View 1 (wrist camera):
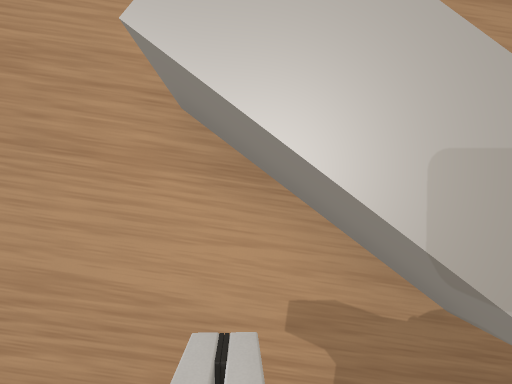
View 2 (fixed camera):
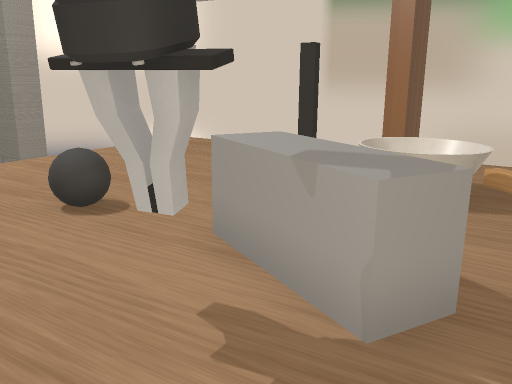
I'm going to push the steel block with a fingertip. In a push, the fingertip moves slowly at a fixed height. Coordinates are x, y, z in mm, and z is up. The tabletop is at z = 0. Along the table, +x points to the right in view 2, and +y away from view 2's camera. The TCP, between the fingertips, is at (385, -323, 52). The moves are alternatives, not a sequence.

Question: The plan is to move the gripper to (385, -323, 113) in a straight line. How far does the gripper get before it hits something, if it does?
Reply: All the way

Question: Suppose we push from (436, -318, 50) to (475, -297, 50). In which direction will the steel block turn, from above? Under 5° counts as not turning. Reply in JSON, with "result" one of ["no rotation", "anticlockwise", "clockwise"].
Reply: {"result": "anticlockwise"}
